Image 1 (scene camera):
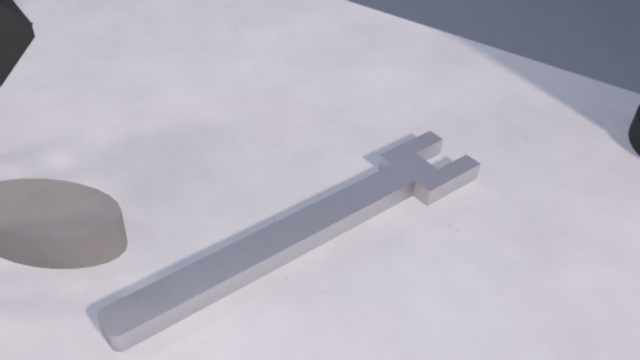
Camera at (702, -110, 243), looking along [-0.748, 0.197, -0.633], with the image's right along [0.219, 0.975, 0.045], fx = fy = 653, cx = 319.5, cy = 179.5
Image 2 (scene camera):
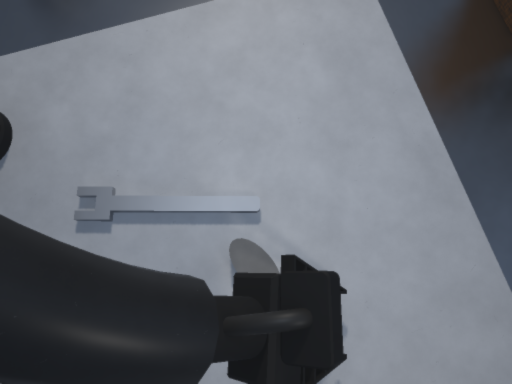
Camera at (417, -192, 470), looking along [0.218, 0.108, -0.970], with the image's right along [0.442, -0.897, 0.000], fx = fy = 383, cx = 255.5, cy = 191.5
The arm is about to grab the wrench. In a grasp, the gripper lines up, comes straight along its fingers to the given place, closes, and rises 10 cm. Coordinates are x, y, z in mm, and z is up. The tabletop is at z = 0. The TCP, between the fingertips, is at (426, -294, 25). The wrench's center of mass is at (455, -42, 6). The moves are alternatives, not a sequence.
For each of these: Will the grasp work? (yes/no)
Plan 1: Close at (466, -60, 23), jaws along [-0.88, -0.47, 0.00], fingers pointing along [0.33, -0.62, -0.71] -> no
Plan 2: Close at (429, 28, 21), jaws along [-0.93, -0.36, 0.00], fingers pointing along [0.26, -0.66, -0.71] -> no
